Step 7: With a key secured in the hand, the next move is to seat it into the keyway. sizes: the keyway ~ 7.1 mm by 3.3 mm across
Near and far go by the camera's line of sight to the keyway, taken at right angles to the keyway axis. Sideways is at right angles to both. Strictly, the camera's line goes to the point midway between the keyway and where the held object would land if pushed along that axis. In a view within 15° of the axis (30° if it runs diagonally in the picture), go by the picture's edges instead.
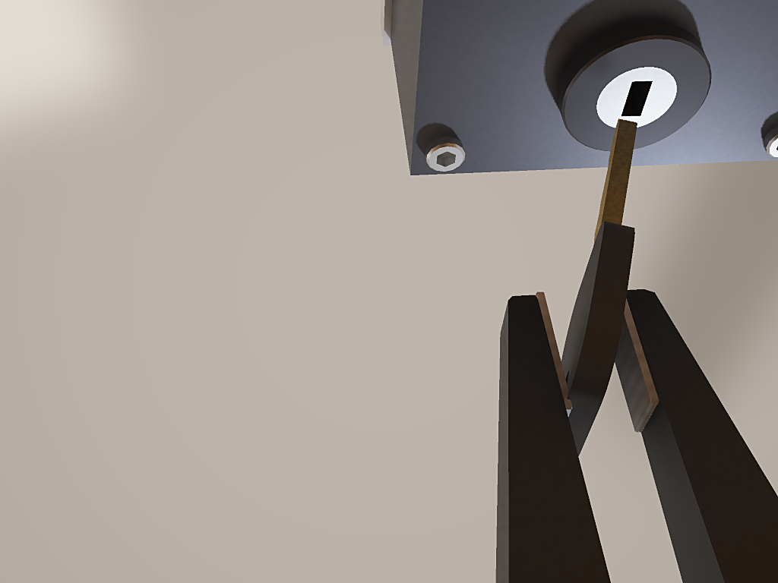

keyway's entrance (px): (636, 98)
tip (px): (625, 125)
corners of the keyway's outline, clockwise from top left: (631, 81), (652, 80), (640, 115), (620, 116)
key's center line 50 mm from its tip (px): (579, 397)
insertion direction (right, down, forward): [-0.08, -0.79, 0.60]
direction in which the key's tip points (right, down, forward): [0.28, -0.74, 0.61]
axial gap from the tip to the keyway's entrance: 6.5 mm
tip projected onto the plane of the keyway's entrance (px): (614, 96)
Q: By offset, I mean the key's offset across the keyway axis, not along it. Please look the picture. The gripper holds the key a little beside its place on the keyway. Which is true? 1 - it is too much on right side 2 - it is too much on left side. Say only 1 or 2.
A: 2
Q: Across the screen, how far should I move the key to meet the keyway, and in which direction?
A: 2.9 mm to the right
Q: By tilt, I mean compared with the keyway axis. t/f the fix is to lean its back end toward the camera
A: false
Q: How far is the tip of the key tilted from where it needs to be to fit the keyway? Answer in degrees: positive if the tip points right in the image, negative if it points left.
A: +17.6°
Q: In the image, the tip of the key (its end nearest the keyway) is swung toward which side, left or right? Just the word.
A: right
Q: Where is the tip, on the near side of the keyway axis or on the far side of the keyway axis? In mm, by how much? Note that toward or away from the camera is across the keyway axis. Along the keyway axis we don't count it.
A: near side, 2.3 mm
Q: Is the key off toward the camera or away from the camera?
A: toward the camera
